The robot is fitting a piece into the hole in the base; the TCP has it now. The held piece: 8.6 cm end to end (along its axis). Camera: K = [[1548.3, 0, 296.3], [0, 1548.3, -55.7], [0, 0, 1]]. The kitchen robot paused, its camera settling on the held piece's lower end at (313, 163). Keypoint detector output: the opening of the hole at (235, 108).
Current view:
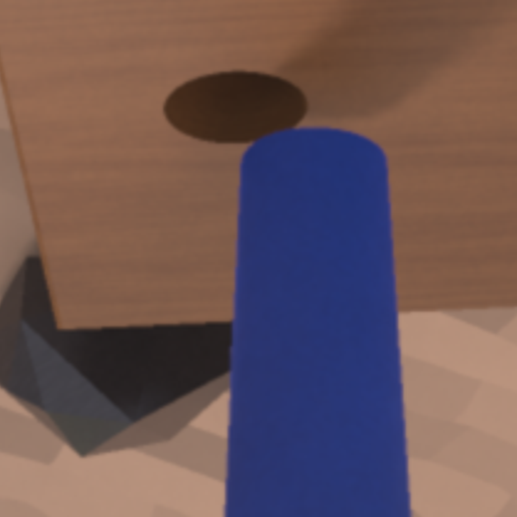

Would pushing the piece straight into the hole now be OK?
No. Turn the piece 3° counterclockwise, as seen from its rear end. Move the piece 7.8 mm left. Then push it straight in.
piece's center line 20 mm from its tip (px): (315, 323)
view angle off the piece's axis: 42°
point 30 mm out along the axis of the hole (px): (224, 341)
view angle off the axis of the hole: 41°
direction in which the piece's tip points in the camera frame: [0.00, -0.56, 0.83]
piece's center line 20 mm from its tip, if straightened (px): (316, 324)
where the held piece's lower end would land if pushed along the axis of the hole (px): (313, 106)
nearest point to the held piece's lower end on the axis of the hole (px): (232, 164)
